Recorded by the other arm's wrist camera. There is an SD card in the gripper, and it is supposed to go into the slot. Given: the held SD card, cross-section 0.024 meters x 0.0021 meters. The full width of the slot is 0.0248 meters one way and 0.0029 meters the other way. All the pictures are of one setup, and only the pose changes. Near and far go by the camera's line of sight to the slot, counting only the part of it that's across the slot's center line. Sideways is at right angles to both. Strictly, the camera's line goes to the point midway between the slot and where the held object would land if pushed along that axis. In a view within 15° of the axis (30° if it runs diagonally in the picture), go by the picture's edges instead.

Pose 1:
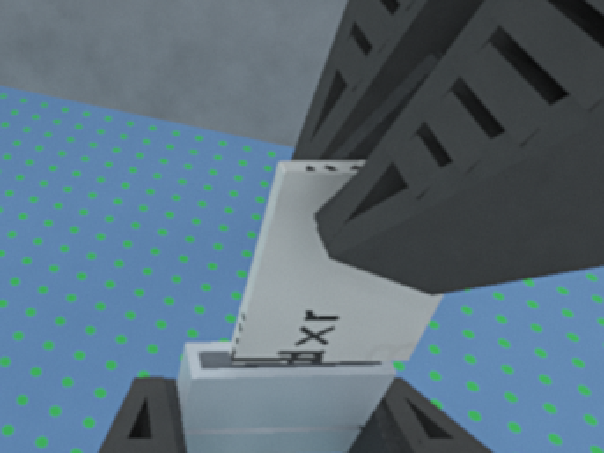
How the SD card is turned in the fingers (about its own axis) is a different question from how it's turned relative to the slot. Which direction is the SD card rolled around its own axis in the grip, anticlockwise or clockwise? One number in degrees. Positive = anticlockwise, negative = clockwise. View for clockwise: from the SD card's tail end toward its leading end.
0.0
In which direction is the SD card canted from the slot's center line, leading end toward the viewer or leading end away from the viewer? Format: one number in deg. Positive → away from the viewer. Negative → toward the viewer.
-3.6
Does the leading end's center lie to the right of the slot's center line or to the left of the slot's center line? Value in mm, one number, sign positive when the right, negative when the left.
3.3
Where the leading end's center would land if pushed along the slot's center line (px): (317, 358)
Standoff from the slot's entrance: 0.3 mm

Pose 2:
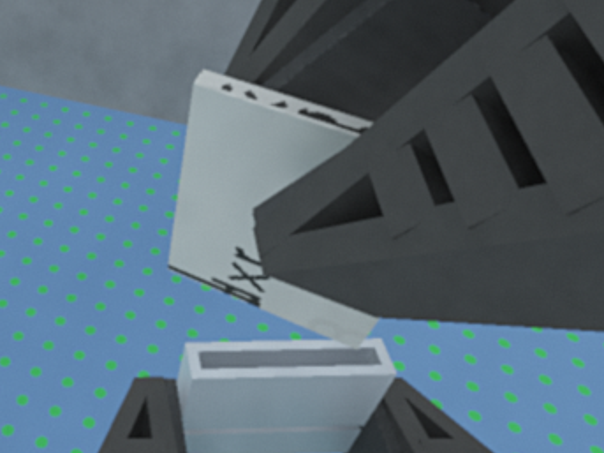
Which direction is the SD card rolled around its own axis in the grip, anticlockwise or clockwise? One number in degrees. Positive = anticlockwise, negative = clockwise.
-29.7
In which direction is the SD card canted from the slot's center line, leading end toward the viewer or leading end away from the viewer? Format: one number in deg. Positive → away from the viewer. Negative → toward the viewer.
10.4
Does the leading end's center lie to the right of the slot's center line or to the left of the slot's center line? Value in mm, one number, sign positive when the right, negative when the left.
-5.7
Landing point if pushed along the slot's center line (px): (241, 360)
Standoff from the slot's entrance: 12.6 mm

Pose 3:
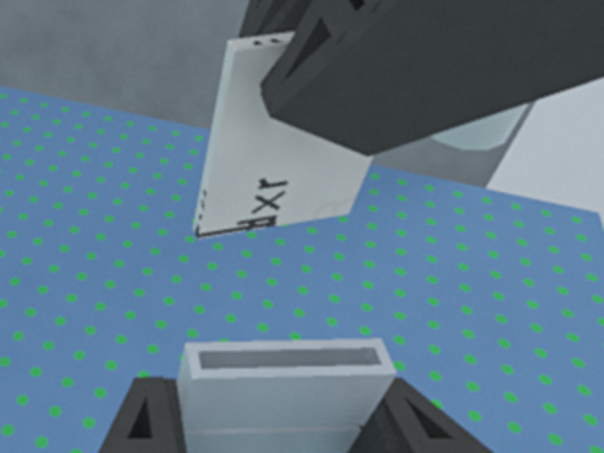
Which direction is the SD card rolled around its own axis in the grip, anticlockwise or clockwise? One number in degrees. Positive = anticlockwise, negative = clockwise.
10.1
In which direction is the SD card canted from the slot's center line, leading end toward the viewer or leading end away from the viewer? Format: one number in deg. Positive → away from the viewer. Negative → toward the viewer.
2.6
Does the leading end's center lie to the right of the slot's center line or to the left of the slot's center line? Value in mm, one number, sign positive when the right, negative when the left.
-8.4
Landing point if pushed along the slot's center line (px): (261, 254)
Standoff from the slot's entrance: 7.1 mm

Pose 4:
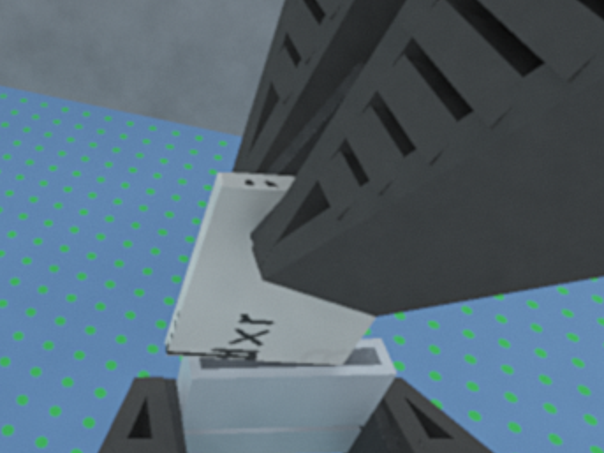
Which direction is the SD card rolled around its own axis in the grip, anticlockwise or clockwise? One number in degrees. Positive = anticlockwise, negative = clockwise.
-2.7
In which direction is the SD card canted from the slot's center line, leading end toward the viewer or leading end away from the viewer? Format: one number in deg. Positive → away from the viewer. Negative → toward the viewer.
1.0
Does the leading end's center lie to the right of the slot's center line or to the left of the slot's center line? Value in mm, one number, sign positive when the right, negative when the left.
-4.5
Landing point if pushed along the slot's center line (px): (251, 358)
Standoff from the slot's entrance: 0.9 mm

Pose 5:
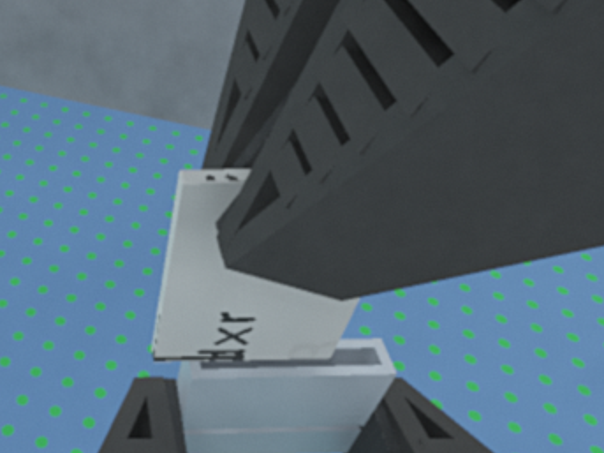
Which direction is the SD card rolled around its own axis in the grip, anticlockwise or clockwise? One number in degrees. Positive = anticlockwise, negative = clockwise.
0.0
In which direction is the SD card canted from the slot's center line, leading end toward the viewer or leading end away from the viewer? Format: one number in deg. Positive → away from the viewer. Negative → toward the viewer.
0.0
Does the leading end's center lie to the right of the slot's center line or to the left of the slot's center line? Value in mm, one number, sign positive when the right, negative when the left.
-6.1
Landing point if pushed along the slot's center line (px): (238, 358)
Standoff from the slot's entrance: 1.0 mm
